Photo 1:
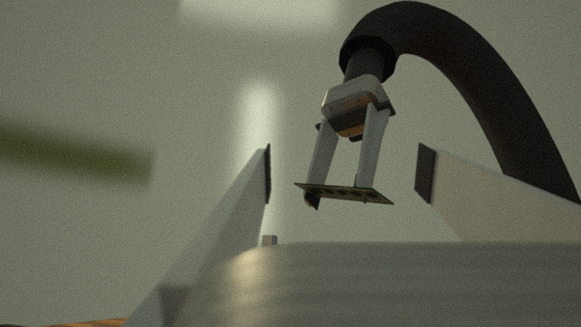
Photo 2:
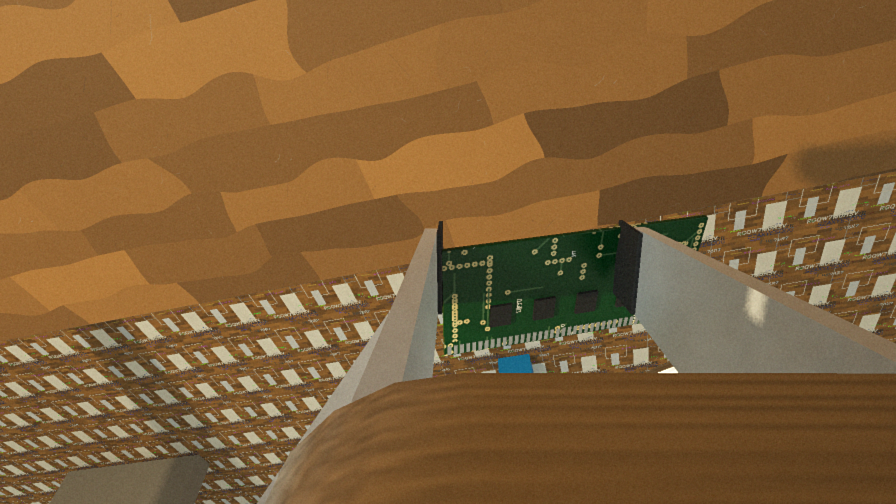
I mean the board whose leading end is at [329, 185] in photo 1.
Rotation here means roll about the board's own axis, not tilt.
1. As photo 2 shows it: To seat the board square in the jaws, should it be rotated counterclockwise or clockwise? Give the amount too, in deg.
Clockwise, 13.2°

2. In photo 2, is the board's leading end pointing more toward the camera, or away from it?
Away

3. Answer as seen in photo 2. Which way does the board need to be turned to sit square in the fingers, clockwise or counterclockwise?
Clockwise
